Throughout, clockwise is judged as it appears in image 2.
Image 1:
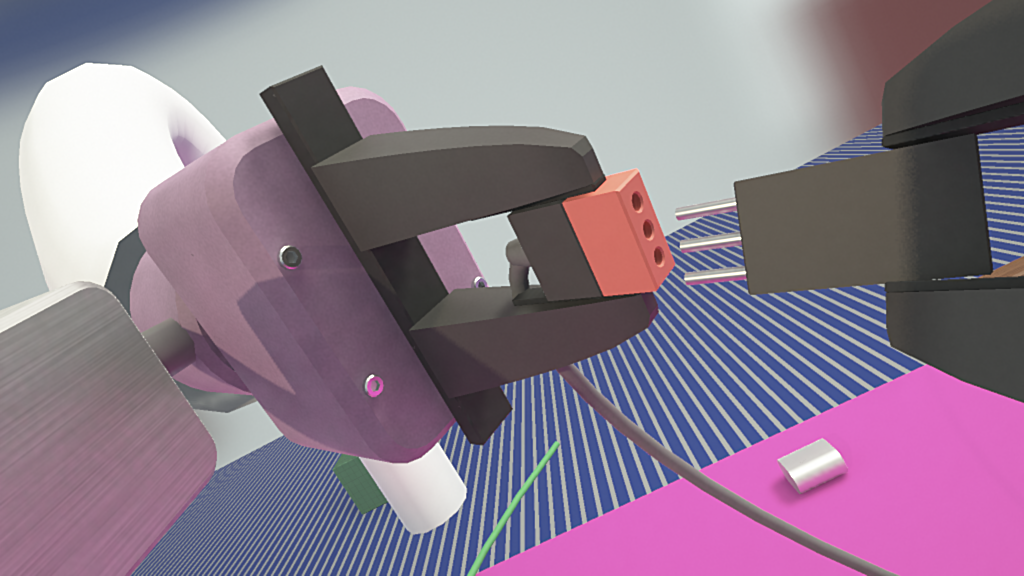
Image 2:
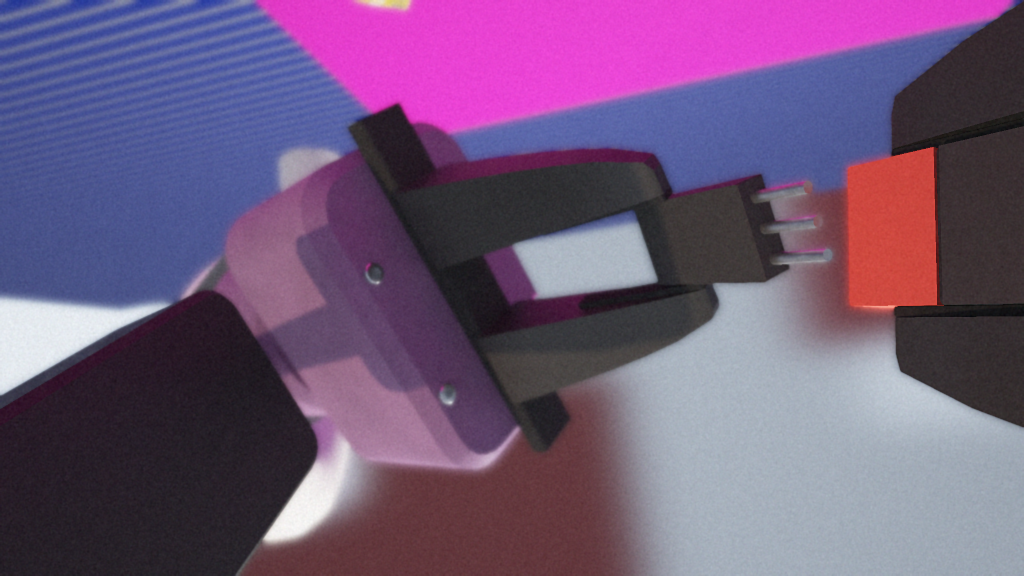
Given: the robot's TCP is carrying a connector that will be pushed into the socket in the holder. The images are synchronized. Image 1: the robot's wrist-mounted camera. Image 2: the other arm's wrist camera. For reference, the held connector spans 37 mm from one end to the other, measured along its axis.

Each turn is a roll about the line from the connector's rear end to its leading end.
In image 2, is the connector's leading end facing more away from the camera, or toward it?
Toward
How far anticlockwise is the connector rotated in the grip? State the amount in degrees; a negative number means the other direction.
-10
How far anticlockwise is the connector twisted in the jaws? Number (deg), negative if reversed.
-10
